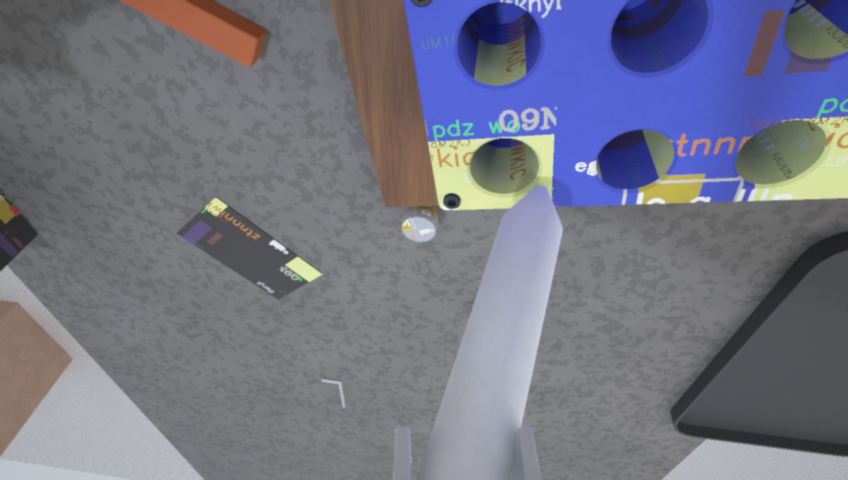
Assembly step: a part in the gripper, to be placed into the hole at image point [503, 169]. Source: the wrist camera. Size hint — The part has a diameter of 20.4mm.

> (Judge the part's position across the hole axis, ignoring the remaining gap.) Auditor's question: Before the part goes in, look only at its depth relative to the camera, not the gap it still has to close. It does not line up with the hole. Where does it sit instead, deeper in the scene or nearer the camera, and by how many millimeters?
Deeper in the scene, 10.0 mm
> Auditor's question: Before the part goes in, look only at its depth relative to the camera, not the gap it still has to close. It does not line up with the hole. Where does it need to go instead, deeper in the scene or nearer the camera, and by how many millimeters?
Nearer the camera, 10.0 mm
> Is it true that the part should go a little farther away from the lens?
No
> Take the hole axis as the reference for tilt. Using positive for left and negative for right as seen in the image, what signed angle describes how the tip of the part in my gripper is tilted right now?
-12°
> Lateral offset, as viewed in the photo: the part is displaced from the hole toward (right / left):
Right
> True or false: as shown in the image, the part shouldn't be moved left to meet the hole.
False
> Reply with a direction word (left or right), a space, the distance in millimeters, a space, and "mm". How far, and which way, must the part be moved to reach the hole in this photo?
left 12.8 mm
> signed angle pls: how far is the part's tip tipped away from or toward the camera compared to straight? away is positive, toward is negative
-3°
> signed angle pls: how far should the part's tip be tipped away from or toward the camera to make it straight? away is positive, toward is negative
+3°
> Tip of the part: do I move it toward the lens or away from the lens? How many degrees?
Away from the lens, 3°
